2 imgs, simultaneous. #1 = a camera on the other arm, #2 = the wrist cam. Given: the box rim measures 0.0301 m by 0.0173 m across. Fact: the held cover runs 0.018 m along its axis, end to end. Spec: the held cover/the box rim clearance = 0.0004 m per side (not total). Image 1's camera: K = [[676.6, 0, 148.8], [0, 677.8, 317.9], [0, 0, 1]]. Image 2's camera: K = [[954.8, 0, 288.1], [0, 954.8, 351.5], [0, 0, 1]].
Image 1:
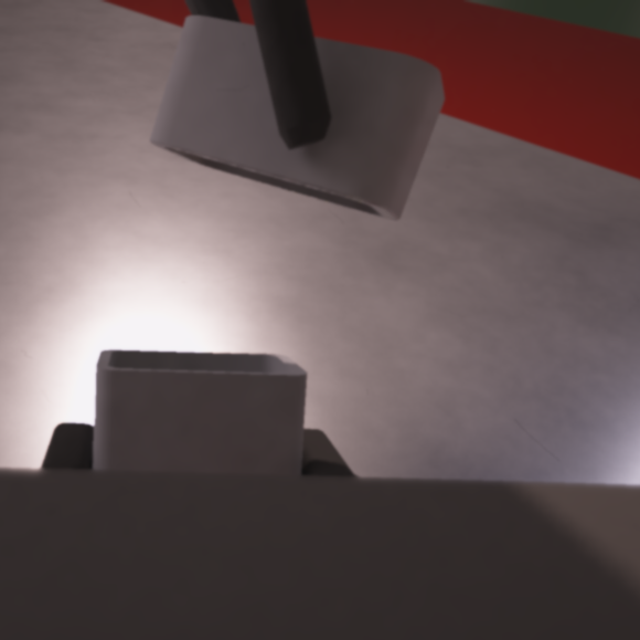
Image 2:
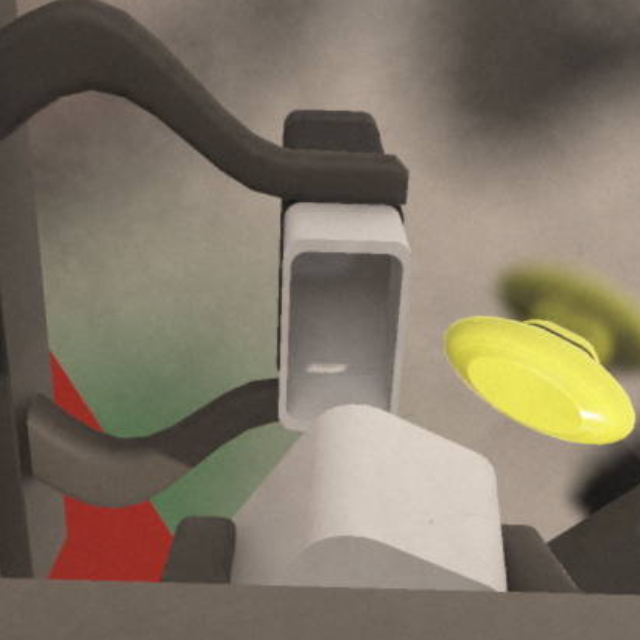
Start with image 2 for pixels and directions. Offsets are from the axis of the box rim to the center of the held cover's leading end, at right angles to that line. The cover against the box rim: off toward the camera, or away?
away

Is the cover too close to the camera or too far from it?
Too far

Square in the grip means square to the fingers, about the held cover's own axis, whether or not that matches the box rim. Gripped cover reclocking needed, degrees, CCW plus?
+27°

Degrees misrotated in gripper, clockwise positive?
+27°

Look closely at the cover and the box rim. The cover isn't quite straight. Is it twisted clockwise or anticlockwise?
clockwise

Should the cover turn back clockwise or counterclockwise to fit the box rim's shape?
counterclockwise

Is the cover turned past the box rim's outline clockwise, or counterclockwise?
clockwise

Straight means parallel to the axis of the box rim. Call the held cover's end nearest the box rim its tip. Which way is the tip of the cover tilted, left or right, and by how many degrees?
Right, 6 degrees

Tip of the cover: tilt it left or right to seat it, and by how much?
Left by 6°

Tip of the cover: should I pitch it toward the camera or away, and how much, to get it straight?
Away, 15°

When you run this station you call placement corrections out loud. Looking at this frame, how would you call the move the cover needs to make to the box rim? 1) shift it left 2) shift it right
2

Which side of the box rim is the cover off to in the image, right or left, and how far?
Left, 1.4 mm

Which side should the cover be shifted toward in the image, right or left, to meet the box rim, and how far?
Right, 1.4 mm
